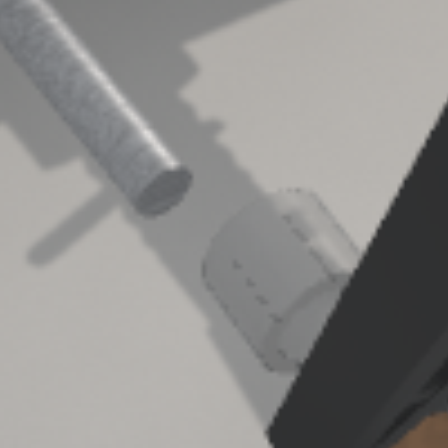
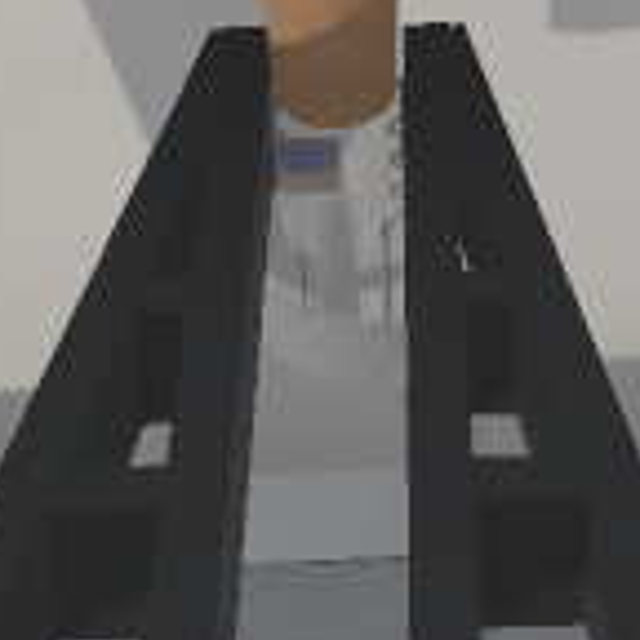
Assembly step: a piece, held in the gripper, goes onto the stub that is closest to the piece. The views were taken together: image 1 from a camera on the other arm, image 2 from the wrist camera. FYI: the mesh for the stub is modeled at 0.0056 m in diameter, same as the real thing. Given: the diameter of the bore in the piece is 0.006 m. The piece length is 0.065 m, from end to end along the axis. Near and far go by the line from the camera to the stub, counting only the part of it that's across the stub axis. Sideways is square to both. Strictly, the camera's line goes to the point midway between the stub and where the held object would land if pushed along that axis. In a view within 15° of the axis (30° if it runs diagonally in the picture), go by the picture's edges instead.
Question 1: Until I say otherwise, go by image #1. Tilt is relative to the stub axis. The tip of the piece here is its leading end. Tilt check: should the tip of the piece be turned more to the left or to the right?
left
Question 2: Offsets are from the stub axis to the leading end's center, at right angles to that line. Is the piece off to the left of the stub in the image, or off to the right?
It's off to the right.
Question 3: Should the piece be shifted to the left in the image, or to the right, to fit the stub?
It should be shifted to the left.
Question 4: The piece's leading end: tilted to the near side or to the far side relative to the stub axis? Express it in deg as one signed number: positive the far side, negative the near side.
1
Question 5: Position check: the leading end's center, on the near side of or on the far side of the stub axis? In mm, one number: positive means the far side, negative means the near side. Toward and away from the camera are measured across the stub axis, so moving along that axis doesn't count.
6.1
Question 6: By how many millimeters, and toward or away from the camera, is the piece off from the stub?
6.1 mm away from the camera.
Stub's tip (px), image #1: (164, 192)
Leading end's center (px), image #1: (260, 240)
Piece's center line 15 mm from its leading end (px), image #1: (354, 364)
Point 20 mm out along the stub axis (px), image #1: (297, 354)
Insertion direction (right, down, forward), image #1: [-0.53, -0.74, 0.41]
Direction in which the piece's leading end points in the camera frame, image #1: [-0.49, -0.76, 0.43]
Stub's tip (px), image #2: (442, 395)
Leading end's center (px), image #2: (347, 307)
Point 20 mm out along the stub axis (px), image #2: (427, 225)
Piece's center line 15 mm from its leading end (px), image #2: (340, 174)
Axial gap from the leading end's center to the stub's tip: 6.1 mm
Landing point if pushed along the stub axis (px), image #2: (353, 356)
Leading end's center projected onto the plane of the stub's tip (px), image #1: (221, 193)
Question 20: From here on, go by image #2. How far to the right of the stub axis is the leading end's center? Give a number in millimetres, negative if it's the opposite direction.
-5.9
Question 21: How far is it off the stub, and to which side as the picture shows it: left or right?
5.9 mm to the left
